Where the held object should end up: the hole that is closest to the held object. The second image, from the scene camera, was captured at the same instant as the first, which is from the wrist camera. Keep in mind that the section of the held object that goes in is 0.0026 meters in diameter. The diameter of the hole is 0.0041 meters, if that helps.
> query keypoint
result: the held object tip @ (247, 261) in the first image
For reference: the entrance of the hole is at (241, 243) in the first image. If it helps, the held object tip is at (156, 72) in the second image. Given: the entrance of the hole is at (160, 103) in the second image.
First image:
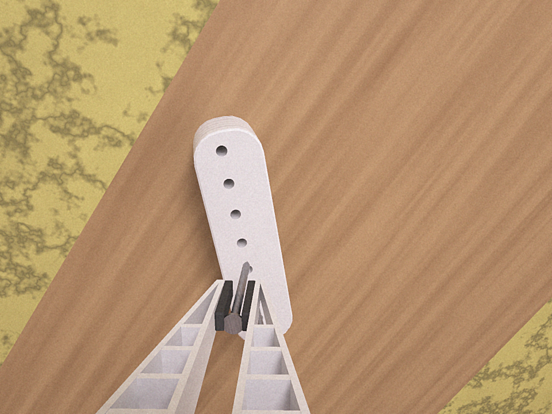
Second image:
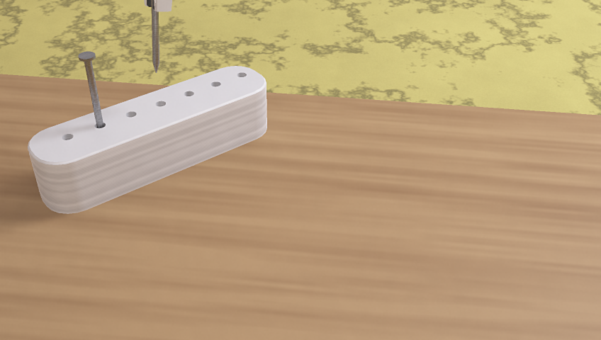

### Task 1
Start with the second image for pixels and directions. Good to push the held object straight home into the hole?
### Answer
No. Tilt the held object's rear end 6° left and 14° towards the camera, pivoting on its leading end. Then push it straight in.
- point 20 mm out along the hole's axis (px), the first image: (248, 269)
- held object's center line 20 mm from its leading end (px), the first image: (242, 284)
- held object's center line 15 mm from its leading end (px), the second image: (155, 33)
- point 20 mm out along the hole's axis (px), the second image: (154, 58)
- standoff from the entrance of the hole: 14.1 mm
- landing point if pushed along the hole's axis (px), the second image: (160, 104)
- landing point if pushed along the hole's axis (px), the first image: (242, 243)
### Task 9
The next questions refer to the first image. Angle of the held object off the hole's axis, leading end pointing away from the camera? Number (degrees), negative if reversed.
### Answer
12
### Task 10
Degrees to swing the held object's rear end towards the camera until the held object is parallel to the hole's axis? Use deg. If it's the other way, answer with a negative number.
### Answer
-12
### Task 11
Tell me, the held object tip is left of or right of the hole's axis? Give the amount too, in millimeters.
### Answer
0.3 mm right
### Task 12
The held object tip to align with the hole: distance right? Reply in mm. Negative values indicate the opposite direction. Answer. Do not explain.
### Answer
-0.3
